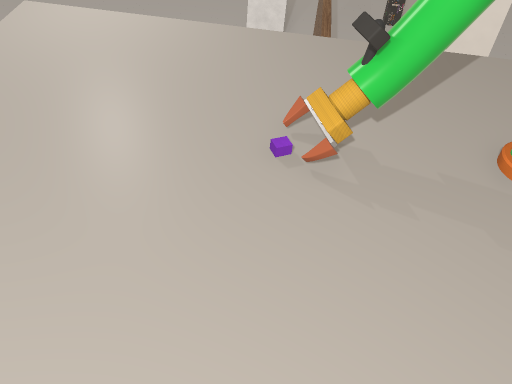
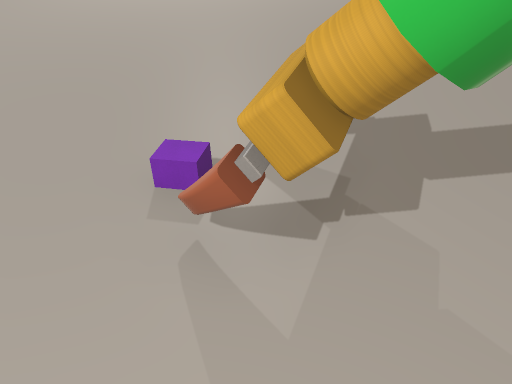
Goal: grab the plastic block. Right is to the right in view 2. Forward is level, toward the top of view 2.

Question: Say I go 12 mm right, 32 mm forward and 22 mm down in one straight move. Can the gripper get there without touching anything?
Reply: No.
